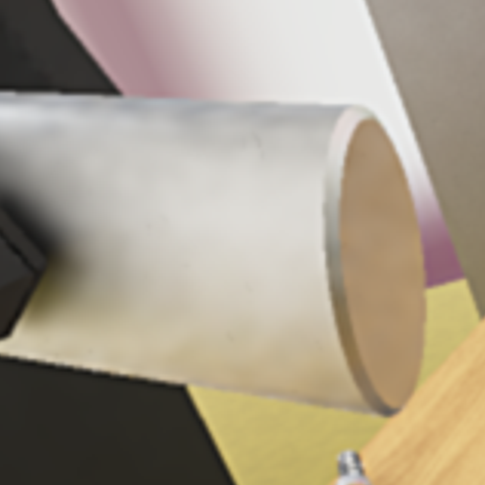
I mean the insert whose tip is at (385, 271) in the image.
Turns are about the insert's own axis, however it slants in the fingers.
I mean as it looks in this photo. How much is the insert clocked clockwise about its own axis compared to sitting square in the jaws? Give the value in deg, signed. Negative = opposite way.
+6.0
